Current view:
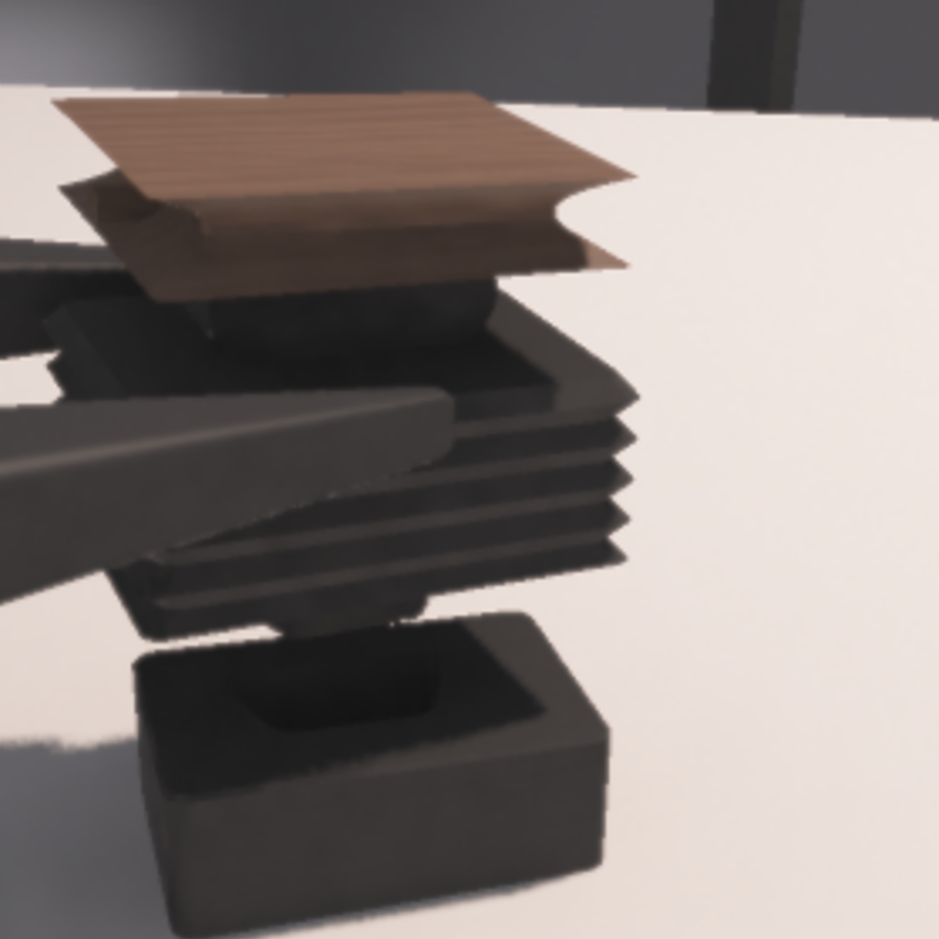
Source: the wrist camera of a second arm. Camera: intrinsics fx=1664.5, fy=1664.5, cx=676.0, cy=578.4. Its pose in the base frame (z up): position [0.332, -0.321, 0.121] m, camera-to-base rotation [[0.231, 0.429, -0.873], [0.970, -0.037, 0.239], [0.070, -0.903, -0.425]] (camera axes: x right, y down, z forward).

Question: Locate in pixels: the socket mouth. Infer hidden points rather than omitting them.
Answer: (343, 692)
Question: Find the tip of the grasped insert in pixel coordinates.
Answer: (339, 603)
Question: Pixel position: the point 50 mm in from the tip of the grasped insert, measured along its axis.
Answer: (337, 207)
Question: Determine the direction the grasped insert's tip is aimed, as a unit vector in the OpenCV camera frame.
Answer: [-0.09, 0.89, 0.44]
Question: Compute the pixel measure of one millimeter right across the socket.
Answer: 8.3
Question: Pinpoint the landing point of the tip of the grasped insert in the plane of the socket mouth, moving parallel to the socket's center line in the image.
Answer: (339, 658)
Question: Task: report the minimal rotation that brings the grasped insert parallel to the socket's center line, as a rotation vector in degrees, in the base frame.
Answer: [1, -1, 0]
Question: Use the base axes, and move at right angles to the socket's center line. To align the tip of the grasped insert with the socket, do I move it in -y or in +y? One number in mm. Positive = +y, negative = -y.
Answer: 0
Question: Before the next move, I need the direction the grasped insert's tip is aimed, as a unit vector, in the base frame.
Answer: [-0.02, -0.01, -1.00]
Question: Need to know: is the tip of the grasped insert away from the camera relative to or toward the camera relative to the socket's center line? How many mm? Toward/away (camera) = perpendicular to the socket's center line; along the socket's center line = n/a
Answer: away, 9 mm
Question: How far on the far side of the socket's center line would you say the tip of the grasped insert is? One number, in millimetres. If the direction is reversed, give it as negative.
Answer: 9
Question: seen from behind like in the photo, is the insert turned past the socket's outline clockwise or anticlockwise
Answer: anticlockwise
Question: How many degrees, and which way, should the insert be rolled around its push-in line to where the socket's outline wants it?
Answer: 7.8° clockwise.
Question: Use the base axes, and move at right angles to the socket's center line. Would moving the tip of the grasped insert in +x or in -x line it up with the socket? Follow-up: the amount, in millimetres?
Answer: +x, 9 mm
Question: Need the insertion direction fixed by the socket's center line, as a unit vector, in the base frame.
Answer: [0.00, 0.00, -1.00]
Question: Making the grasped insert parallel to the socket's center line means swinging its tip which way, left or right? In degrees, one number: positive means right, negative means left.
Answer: 0.7
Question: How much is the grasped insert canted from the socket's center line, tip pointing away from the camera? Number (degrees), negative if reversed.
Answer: 1.3
